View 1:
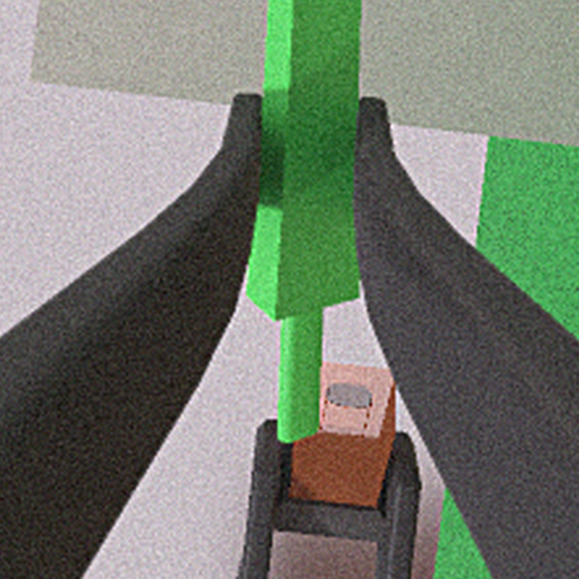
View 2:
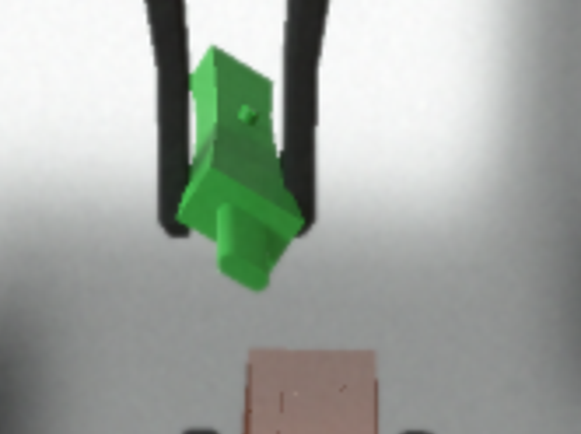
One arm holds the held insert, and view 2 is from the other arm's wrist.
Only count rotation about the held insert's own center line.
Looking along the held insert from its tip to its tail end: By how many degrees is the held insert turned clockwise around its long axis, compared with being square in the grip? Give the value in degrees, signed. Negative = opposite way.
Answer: 32
